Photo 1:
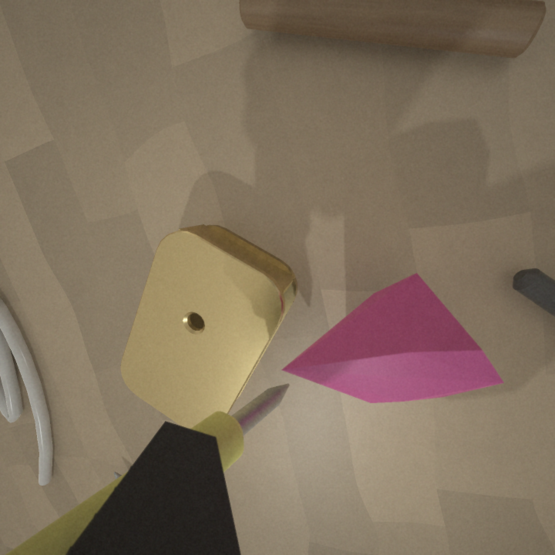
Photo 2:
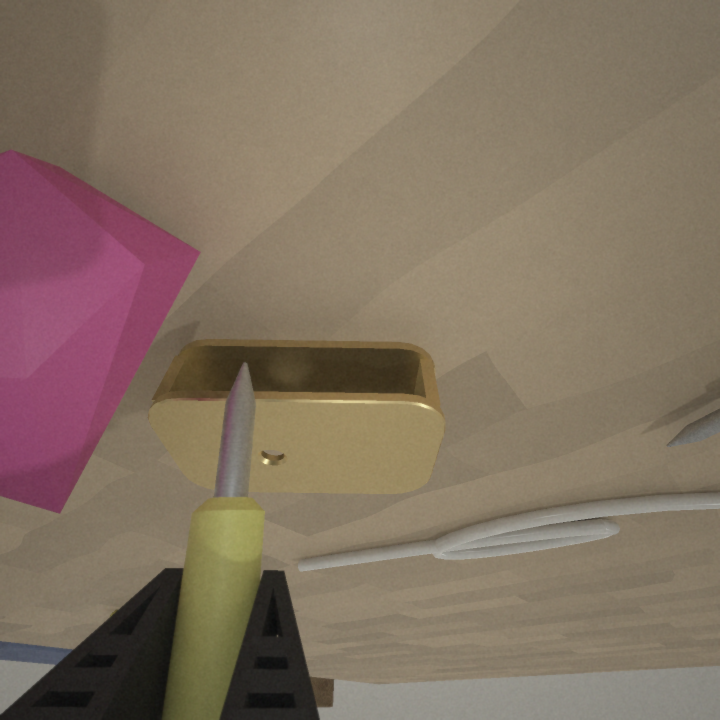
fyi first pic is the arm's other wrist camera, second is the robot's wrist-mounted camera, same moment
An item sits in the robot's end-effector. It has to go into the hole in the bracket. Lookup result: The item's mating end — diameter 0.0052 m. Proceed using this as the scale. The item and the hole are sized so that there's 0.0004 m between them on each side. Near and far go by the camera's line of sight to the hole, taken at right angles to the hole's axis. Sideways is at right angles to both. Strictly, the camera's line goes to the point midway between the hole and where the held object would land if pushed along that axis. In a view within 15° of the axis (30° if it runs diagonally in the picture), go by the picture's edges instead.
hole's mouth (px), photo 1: [193, 323]
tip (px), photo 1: [288, 384]
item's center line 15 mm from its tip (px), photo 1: [256, 410]
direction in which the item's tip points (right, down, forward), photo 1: [0.57, -0.12, 0.81]
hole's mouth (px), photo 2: [272, 457]
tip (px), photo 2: [245, 363]
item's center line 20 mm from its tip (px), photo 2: [233, 473]
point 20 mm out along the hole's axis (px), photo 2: [255, 540]
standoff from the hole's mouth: 0.3 mm
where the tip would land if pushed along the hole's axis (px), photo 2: [245, 362]
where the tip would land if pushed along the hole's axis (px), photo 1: [288, 384]

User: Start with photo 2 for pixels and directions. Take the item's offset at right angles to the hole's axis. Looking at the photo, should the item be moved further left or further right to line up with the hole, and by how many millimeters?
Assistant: Further right, 10.4 mm

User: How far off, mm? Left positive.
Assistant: 10.4 mm

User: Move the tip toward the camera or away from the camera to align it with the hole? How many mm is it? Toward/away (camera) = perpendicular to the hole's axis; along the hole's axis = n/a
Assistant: 33.0 mm away

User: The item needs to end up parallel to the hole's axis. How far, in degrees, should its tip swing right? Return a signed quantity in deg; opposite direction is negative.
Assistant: 9

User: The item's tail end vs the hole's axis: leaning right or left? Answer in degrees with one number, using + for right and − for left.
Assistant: 9

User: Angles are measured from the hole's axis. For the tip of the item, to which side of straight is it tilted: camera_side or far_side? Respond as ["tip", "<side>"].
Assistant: ["tip", "camera_side"]
